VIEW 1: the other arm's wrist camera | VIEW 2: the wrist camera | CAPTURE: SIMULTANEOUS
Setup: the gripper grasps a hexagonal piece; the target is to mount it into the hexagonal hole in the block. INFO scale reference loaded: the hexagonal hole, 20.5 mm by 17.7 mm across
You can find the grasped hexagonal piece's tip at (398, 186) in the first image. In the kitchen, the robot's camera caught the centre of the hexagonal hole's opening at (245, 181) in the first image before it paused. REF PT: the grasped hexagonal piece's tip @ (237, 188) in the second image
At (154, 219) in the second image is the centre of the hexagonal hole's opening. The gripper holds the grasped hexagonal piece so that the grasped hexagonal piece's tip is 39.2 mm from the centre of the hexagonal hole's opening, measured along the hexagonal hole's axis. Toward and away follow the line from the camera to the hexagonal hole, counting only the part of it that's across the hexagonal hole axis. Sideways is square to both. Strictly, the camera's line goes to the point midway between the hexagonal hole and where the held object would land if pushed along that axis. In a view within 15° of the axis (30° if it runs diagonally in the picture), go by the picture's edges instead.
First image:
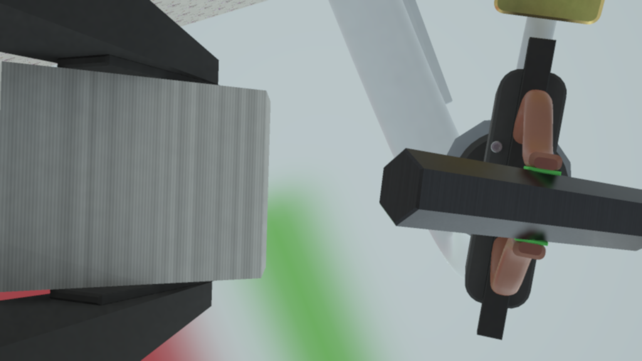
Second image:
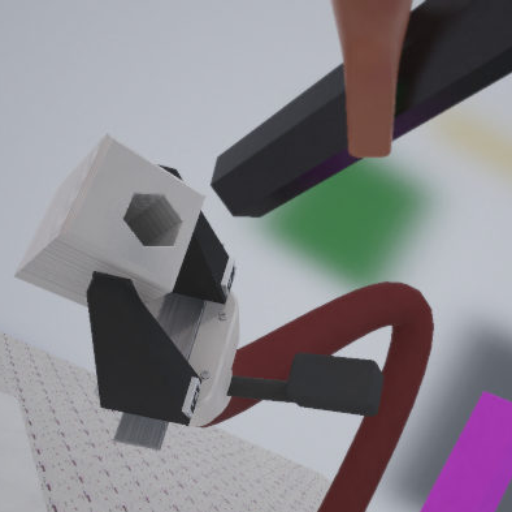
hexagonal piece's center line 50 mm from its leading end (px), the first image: (539, 206)
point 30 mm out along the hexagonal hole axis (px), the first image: (353, 184)
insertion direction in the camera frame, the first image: [-0.86, -0.03, -0.51]
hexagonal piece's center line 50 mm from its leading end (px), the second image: (373, 99)
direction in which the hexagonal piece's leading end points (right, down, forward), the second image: [-0.74, 0.25, 0.62]
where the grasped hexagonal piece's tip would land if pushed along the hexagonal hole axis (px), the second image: (173, 229)
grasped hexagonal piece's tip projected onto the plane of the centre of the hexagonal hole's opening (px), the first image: (257, 182)

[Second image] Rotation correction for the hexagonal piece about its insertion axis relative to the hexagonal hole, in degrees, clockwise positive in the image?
+2.3

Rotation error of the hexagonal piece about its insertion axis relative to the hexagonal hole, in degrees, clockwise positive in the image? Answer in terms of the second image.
-2.3

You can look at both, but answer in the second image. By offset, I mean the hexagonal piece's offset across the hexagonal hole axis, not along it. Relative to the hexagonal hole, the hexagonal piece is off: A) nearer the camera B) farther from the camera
B

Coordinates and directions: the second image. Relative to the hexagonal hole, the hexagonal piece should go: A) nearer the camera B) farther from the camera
A

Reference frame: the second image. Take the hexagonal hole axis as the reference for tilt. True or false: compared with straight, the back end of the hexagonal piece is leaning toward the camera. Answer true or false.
false

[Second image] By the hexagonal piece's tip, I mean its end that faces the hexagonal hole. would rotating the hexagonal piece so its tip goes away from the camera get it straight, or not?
yes

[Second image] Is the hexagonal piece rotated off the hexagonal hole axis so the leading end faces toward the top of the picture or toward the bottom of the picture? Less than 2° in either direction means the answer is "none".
none

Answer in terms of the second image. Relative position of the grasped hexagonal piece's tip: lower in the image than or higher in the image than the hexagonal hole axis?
lower

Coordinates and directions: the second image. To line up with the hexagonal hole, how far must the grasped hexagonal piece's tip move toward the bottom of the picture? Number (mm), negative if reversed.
-6

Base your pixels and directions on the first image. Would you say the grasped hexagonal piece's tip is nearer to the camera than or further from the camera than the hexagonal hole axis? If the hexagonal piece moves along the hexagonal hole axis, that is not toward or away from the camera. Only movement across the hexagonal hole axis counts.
nearer

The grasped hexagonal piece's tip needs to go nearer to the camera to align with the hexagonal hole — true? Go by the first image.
no
